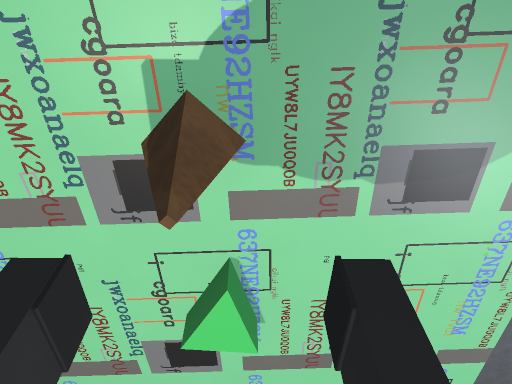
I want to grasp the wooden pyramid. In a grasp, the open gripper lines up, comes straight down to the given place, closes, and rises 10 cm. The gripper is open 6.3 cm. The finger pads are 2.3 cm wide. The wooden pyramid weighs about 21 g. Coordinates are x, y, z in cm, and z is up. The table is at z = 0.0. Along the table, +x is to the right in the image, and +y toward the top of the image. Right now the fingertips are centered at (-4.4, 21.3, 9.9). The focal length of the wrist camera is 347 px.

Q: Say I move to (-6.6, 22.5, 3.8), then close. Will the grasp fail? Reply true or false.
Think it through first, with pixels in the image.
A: Open fingertips: (81, 141) and (246, 143)
Their height above the table: 3.8 cm
Way in: clear.
The fingers overlap it by 1.9 cm from their tips.
They only catch its edge, so the first finger pushes it aside.
Answer: true
